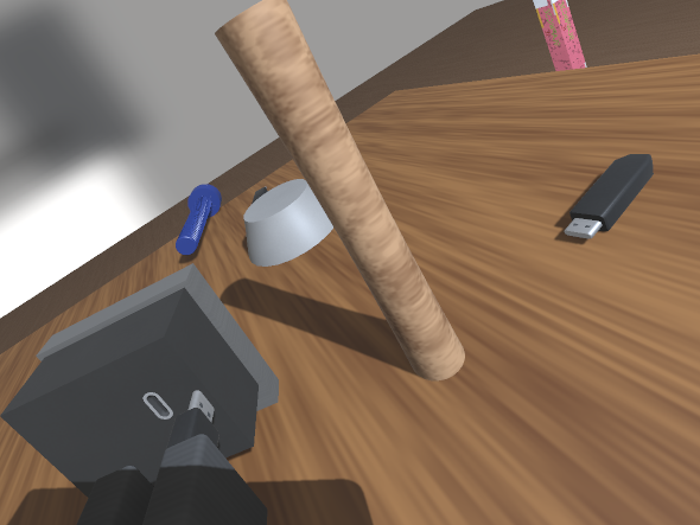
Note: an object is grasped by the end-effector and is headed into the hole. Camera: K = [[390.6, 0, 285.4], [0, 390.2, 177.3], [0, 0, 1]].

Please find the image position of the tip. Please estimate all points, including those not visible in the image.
[203, 400]
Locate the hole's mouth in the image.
[158, 405]
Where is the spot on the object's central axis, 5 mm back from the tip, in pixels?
[199, 417]
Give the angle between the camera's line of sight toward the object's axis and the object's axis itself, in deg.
48
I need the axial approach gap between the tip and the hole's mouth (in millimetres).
4.2
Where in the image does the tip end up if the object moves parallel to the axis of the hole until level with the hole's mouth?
[206, 387]
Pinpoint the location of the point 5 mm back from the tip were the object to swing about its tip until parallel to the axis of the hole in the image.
[199, 418]
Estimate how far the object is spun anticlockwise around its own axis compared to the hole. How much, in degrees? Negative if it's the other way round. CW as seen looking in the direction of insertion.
0
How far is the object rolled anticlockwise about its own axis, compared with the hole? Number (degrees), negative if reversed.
0
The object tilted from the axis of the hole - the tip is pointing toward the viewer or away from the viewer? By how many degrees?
2° away
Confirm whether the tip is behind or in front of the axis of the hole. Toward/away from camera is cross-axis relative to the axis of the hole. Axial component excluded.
In front
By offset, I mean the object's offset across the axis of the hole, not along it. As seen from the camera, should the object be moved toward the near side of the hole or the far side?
far
